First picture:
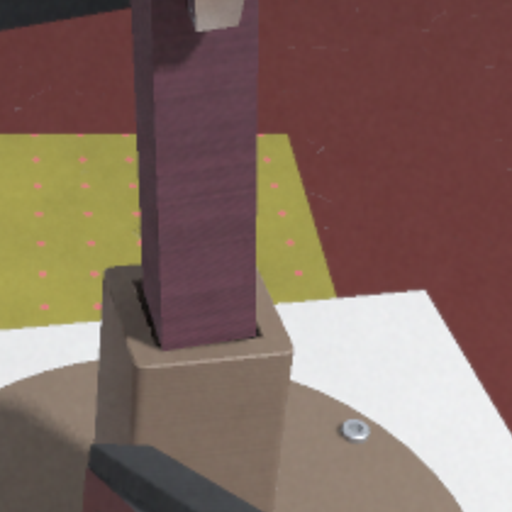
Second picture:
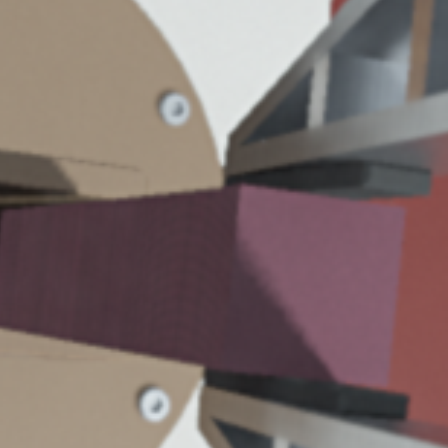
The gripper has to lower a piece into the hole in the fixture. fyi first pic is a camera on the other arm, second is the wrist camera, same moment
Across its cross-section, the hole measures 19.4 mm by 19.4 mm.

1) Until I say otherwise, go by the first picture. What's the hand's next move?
Swing the piece's tail end 5° right and 5° to the far side, pivoting on its tip. Shift the piece 3.1 mm to the far side. Then guide it straight in.
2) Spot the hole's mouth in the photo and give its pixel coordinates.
(196, 307)
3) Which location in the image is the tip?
(198, 311)
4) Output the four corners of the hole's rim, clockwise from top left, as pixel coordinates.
(133, 280), (232, 271), (261, 336), (157, 346)
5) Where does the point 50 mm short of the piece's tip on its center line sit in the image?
(194, 89)
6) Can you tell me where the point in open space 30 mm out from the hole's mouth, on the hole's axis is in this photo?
(208, 172)
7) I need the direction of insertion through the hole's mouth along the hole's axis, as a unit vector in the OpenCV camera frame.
[-0.03, 0.87, 0.49]
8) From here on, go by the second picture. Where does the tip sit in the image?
(51, 275)
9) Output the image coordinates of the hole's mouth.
(52, 255)
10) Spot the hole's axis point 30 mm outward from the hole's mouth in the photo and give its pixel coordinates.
(137, 244)
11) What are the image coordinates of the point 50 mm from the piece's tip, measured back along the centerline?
(166, 280)
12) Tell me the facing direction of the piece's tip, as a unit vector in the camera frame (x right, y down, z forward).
[-0.34, 0.00, 0.94]
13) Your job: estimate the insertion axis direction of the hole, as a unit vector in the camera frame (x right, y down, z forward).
[-0.43, 0.05, 0.90]
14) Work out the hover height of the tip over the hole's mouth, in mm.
1.5 mm
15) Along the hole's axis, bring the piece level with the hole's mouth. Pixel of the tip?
(47, 275)
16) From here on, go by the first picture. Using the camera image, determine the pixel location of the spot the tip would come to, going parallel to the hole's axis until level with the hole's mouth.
(197, 318)
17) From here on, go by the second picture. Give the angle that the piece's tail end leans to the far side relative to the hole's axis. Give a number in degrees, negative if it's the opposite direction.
-6
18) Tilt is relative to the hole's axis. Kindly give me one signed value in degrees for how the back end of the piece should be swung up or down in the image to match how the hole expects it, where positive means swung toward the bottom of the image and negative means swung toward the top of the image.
-2°
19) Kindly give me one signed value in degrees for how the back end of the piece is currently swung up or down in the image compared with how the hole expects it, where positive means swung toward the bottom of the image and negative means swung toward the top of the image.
+2°
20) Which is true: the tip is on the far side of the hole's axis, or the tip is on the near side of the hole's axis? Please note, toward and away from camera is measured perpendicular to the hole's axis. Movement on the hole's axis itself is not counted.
near side
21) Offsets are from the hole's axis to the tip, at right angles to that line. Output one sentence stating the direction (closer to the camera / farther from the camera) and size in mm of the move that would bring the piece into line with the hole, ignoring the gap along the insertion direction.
Move it 1.1 mm farther from the camera.
